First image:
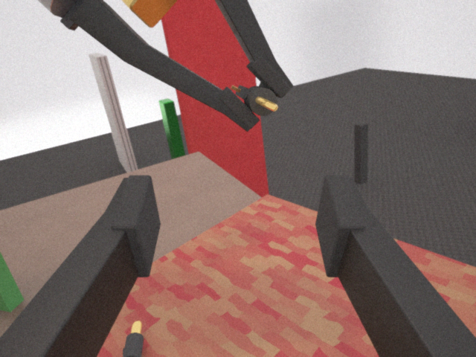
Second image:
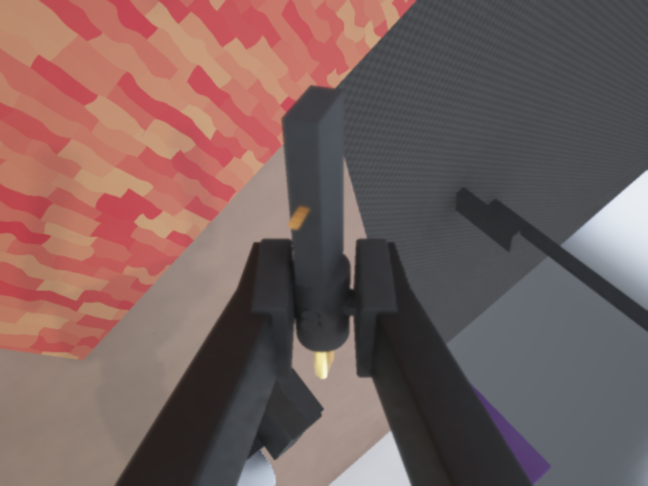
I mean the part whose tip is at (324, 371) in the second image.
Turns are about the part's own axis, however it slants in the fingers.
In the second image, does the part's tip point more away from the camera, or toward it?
Away
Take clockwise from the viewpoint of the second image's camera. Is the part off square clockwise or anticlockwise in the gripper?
Clockwise
